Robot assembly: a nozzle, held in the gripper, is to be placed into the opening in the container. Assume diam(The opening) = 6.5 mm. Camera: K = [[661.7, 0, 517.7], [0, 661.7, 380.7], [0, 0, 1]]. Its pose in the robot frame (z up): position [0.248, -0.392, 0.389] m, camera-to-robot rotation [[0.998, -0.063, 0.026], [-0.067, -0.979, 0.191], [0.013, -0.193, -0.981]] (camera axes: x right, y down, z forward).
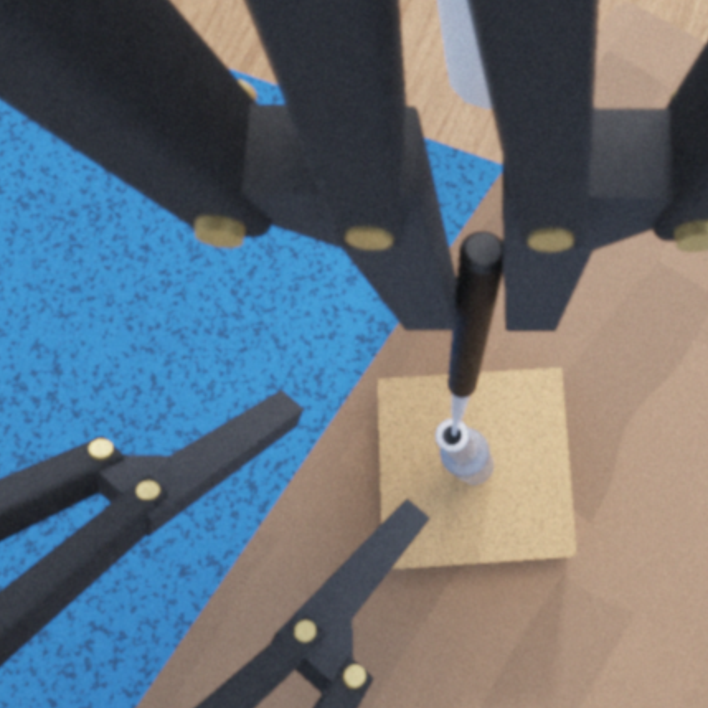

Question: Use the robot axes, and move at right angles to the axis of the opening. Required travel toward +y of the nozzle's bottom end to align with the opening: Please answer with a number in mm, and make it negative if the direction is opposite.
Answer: -0.4

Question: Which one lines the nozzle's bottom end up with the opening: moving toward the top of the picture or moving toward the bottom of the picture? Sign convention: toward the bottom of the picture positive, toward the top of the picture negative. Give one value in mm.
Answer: 0.4

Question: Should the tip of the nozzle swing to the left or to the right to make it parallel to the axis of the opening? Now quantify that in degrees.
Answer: 7° right

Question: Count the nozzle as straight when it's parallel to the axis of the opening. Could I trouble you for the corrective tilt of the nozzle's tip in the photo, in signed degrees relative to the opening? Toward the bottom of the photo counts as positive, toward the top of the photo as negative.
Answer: -7°

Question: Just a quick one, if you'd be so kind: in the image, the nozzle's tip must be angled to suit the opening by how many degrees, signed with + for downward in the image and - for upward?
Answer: -7°

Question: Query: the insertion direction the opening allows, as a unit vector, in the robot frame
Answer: [0.00, 0.00, -1.00]

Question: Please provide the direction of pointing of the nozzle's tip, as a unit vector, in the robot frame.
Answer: [-0.12, -0.11, -0.99]
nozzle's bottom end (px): (454, 433)
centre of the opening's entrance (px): (452, 435)
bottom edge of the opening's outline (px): (451, 445)
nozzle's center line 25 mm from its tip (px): (457, 412)
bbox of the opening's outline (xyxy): [441, 424, 462, 445]
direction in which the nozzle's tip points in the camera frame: [-0.13, 0.31, 0.94]

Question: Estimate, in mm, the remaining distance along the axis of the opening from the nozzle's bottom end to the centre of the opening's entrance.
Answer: Can't tell exactly when looking along the axis: roughly 0 to 5 mm. A side view would settle it.
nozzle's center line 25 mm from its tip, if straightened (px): (446, 423)
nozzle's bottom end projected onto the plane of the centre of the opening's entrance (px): (454, 433)
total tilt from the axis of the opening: 9°
